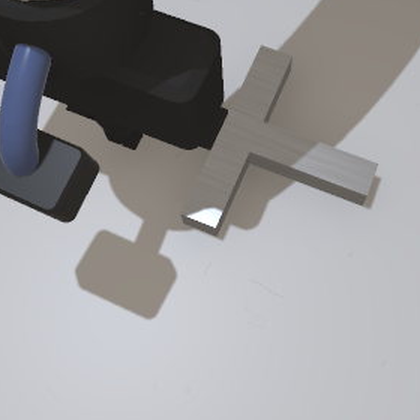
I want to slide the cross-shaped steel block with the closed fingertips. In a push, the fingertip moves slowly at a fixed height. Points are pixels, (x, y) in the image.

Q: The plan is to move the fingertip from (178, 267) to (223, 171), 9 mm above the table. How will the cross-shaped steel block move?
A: It slides along with almost no turn.

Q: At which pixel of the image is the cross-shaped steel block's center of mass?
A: (239, 136)
